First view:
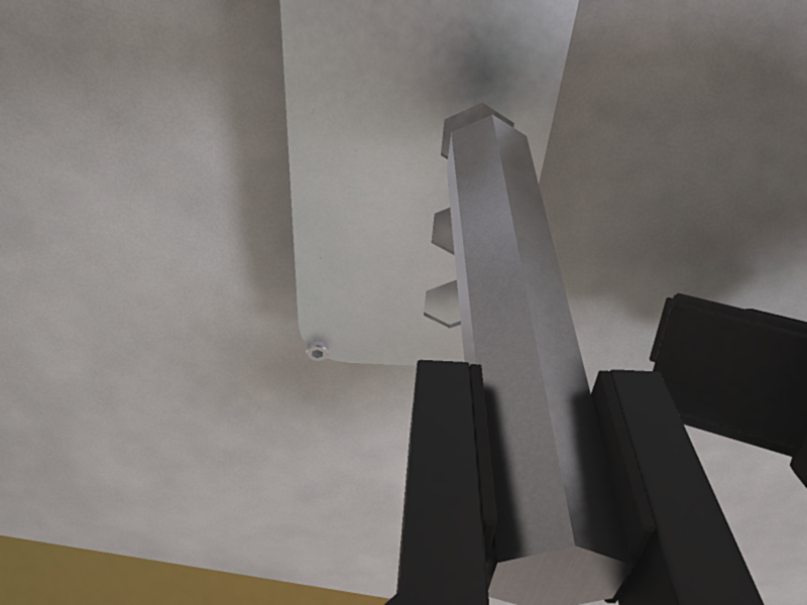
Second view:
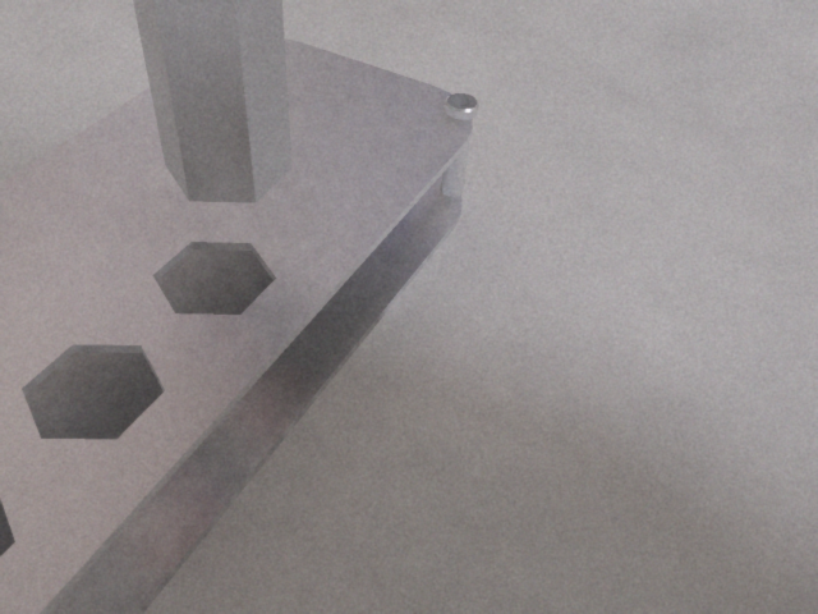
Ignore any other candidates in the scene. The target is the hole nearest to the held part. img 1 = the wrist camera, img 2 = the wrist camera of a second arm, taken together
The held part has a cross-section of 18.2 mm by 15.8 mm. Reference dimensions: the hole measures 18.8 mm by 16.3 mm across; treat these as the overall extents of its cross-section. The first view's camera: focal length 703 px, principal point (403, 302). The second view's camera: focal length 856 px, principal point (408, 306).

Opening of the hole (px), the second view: (214, 276)
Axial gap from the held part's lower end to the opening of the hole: 17 mm
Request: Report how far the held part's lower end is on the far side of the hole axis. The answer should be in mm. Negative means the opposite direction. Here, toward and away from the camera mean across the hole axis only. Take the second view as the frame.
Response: 5
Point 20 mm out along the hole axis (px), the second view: (200, 169)
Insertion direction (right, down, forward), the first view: [0.00, -0.67, 0.74]
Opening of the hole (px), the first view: (476, 139)
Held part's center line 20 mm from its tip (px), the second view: (213, 41)
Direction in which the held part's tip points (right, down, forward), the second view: [-0.05, 0.68, 0.73]
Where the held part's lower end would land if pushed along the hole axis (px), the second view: (238, 254)
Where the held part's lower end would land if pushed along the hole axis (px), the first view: (479, 115)
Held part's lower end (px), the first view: (485, 153)
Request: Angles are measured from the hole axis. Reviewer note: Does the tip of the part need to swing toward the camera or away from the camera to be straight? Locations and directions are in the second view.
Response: The tip needs to swing 3° toward the camera.
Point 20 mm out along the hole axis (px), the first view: (483, 186)
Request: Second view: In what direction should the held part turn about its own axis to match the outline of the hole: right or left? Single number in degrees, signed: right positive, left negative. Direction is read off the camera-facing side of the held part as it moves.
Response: 0
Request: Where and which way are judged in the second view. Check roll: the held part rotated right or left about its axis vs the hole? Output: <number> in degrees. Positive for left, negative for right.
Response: 0
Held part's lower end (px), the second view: (228, 166)
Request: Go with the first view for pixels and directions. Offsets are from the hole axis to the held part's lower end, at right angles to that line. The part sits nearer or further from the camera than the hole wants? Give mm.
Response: Nearer, 6 mm.
